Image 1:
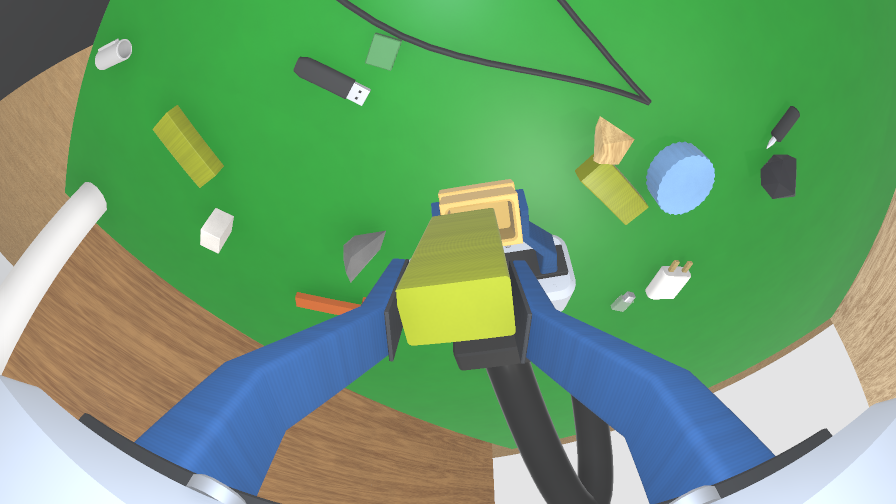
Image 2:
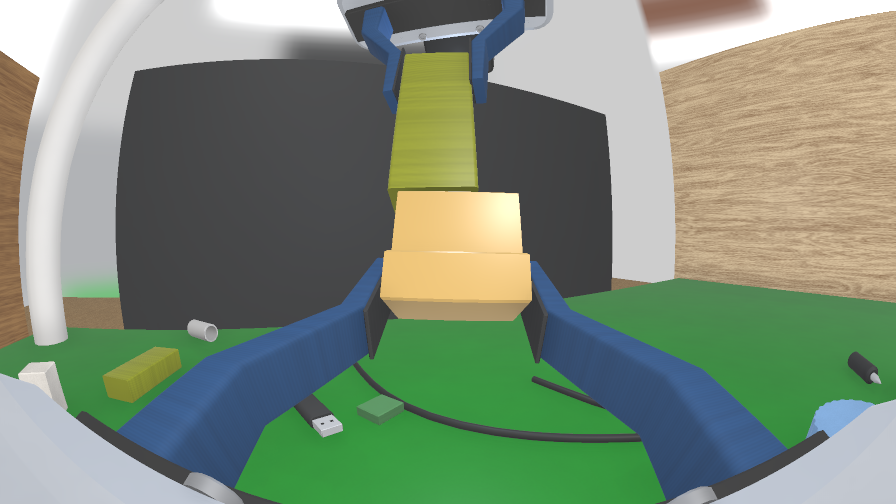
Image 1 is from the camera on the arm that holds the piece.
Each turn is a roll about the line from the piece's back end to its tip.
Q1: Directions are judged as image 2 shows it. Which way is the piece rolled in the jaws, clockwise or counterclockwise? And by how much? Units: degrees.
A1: 10° clockwise
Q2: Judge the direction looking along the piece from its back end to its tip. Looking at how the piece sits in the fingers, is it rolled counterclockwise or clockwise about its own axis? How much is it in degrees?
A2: 10° counterclockwise
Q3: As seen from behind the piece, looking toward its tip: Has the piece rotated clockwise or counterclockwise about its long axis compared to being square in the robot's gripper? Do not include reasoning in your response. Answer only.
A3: counterclockwise
